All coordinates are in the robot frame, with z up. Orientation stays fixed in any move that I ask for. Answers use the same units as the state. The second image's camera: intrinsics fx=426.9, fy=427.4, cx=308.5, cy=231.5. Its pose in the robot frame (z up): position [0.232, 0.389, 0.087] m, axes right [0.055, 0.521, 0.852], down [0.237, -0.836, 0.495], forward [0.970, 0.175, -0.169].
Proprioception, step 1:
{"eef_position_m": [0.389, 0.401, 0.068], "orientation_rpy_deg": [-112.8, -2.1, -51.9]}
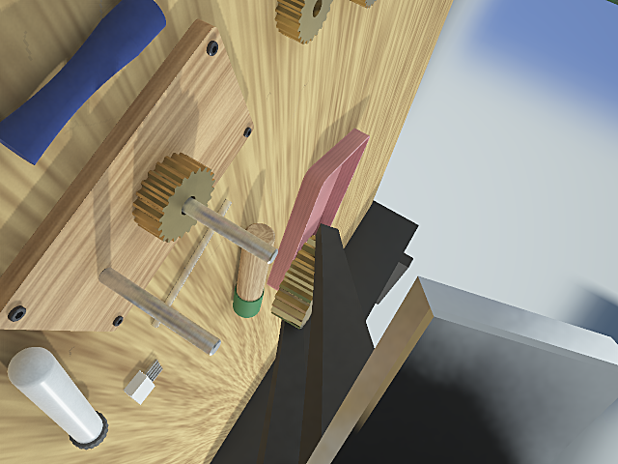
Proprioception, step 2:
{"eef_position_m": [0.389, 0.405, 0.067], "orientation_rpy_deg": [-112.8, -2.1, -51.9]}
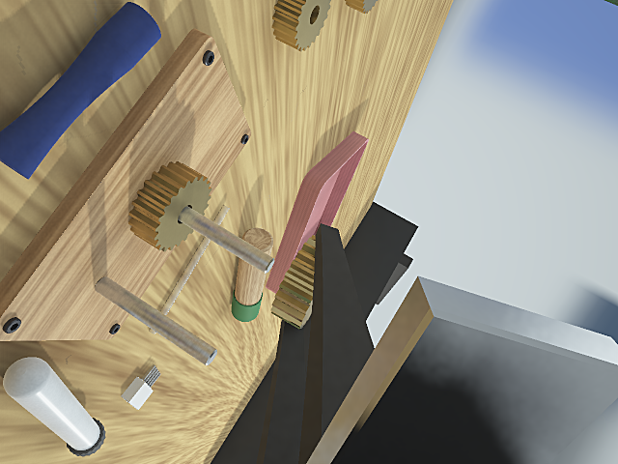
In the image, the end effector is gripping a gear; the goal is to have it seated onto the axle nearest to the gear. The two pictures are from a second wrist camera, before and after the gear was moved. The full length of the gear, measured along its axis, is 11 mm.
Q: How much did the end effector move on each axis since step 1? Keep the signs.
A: [0.000, 0.004, -0.001]
